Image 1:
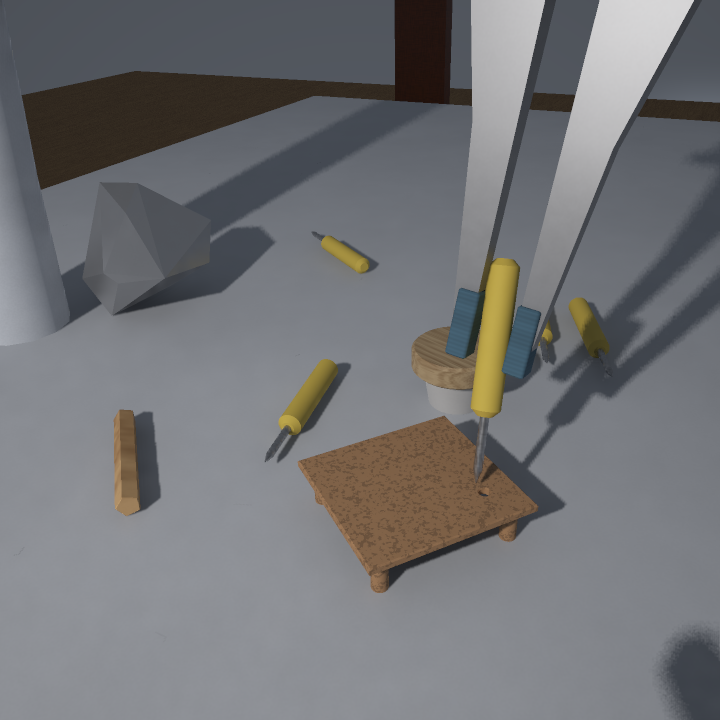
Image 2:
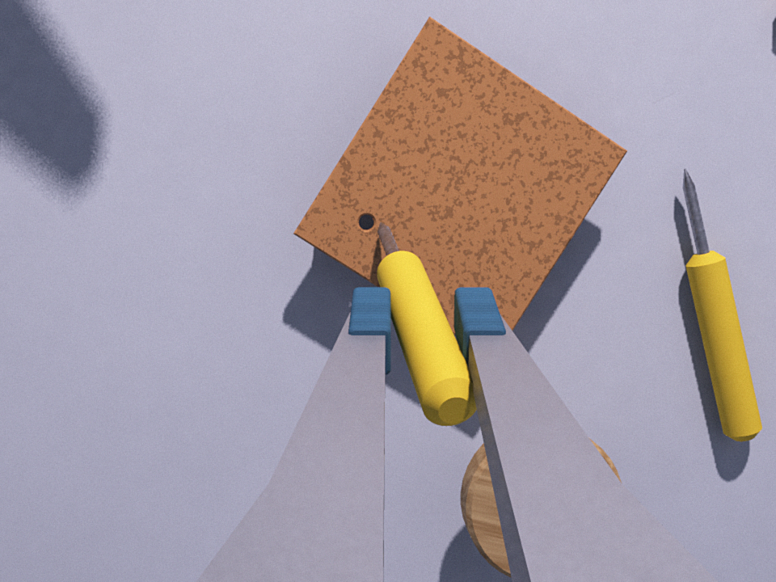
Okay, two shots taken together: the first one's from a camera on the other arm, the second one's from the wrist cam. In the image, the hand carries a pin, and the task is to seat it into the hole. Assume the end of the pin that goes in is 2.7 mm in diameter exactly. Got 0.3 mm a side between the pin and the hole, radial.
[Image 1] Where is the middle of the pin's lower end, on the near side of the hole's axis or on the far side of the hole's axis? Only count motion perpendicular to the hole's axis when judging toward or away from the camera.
Far side

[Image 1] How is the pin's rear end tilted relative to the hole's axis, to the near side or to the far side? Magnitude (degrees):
Far side, 24°

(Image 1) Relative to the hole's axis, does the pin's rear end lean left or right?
Right

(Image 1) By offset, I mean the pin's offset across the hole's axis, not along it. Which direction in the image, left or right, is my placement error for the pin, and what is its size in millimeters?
Left, 2.6 mm

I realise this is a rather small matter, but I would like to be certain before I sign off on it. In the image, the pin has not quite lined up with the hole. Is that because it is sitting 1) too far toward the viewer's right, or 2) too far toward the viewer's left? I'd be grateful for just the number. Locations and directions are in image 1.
2
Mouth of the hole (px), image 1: (484, 491)
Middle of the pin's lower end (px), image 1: (476, 482)
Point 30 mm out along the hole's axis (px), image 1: (490, 405)
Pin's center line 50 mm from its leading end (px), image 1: (498, 310)
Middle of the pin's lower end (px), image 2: (380, 223)
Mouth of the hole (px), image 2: (366, 222)
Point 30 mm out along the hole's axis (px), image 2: (377, 225)
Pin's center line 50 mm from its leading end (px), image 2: (432, 354)
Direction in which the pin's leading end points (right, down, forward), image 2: [-0.17, -0.48, 0.86]
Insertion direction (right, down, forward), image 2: [-0.09, -0.10, 0.99]
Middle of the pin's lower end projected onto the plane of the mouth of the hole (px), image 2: (380, 222)
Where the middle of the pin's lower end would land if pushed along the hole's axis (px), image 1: (475, 488)
